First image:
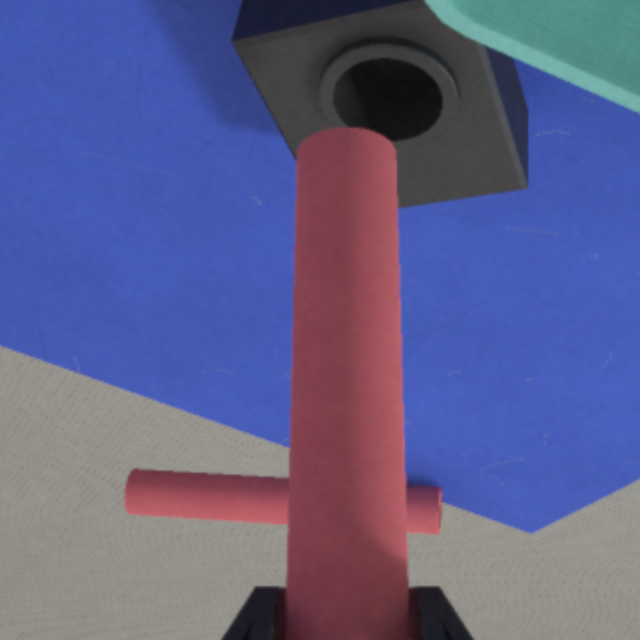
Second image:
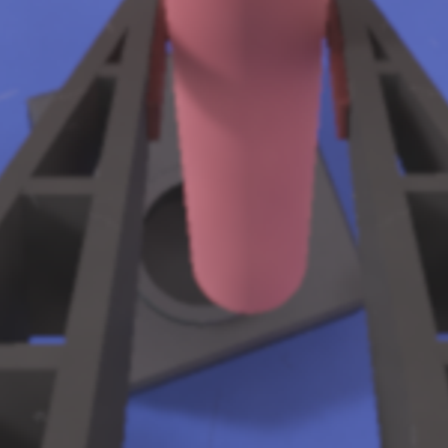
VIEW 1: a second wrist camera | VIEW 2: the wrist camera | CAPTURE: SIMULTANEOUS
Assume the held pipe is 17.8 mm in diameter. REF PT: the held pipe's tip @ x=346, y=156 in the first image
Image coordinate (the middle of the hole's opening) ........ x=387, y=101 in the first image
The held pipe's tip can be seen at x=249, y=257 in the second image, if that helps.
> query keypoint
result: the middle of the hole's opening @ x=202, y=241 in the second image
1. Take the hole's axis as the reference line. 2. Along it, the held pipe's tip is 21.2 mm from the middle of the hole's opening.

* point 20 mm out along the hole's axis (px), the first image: x=378, y=175
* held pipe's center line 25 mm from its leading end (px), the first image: x=346, y=281
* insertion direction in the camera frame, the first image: [0.11, -0.79, 0.61]
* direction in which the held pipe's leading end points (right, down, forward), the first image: [0.00, -0.89, 0.45]
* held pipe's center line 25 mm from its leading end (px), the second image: x=249, y=198
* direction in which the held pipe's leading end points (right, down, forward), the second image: [0.01, 0.51, 0.86]
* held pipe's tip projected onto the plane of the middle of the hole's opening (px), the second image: x=236, y=275
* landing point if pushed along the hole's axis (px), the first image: x=358, y=77

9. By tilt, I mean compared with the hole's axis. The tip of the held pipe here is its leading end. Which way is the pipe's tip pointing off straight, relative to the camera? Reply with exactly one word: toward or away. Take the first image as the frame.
toward

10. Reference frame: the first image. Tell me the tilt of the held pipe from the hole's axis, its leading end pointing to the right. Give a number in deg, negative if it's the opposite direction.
-7

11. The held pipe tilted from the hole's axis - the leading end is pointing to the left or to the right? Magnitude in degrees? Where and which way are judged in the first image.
left, 7 deg

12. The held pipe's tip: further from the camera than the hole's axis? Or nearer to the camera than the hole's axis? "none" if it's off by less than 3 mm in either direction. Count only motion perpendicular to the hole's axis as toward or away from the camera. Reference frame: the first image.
nearer
